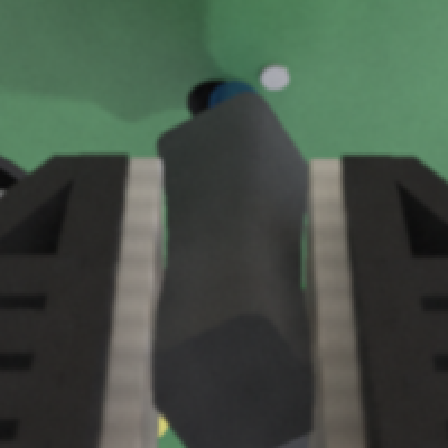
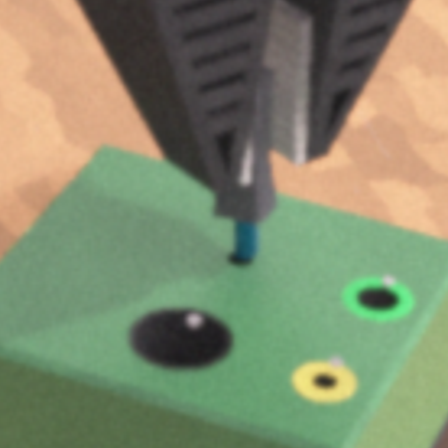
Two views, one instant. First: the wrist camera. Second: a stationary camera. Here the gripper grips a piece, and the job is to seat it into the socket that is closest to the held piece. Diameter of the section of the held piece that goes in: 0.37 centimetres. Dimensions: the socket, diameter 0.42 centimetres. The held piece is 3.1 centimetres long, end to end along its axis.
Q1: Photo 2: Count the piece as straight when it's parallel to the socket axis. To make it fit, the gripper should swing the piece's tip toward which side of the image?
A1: Left

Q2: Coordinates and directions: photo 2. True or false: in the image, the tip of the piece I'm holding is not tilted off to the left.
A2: True

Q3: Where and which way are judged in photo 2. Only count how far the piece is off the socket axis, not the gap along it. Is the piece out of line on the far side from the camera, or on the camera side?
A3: On the far side from the camera, 1.1 mm.

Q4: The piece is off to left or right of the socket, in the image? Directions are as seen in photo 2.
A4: Right

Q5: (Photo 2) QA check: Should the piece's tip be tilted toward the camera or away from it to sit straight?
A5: The tip should be tilted 5.8° away from the camera.

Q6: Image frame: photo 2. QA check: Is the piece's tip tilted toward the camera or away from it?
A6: The tip is tilted 5.8° toward the camera.

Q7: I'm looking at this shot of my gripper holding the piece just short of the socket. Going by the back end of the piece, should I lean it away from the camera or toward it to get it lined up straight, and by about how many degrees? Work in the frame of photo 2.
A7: Toward the camera, 5.8°
